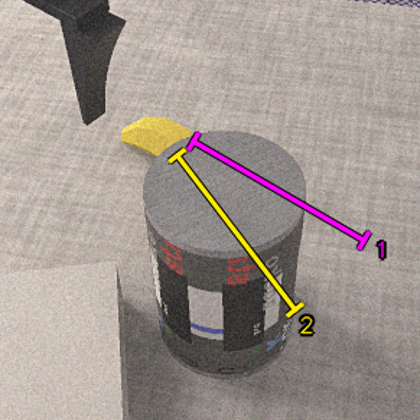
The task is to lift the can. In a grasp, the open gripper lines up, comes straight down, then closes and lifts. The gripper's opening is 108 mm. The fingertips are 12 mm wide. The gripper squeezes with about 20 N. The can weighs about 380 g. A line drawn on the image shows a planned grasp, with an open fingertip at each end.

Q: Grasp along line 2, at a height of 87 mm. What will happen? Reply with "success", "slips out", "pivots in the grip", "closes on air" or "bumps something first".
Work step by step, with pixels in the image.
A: Open fingertips: (177, 155) and (295, 309)
Way in: clear.
The fingers overlap it by 23 mm from their tips.
Width at the pads: 74 mm
Once gripped, the pads press on it head-on.
Weight: about 380 g
Center of mass: (224, 259), 1 mm horizontally from the middle of where it's gripped
The pads can hold that.
Answer: success
